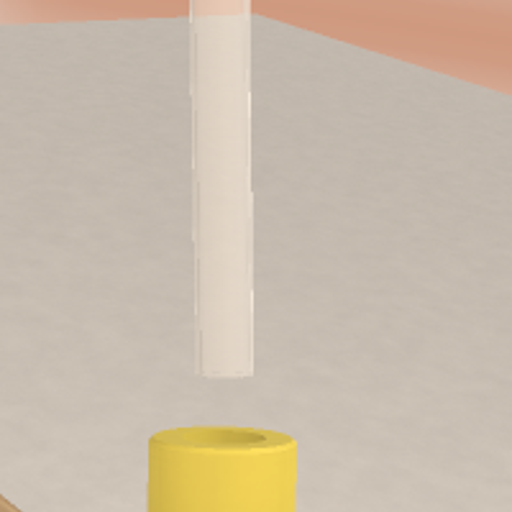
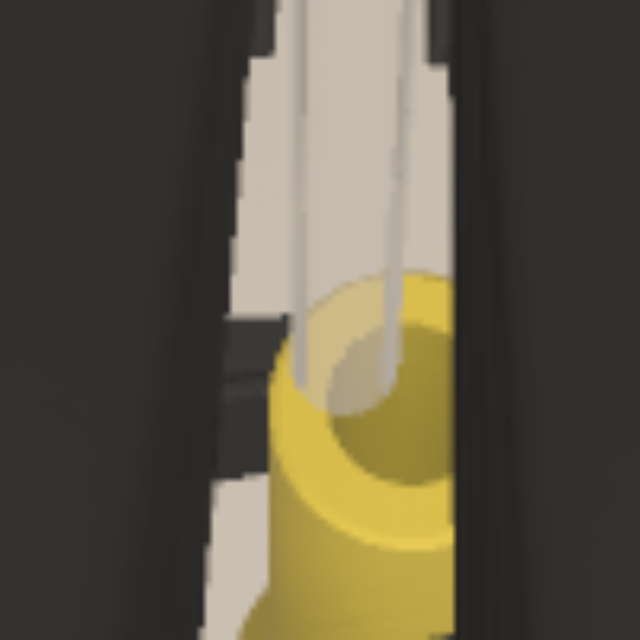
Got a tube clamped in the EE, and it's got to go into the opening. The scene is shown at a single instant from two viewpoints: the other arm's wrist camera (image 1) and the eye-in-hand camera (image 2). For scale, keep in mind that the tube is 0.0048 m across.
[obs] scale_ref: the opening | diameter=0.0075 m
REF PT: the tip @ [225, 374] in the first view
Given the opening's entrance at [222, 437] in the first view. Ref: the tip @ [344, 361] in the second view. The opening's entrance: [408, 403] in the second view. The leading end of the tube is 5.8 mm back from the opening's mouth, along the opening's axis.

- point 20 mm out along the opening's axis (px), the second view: [423, 212]
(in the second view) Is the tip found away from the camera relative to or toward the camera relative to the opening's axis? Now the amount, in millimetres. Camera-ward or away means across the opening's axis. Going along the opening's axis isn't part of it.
toward, 1 mm
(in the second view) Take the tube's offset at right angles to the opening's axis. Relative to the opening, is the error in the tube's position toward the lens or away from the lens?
Toward the lens
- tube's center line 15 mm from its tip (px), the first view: [222, 194]
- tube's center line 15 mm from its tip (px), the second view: [348, 201]
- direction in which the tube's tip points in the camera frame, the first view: [0.02, 0.99, 0.11]
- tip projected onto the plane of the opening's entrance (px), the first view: [223, 443]
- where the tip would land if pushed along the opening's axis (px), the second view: [342, 413]
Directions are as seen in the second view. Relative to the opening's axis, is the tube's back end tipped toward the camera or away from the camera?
away
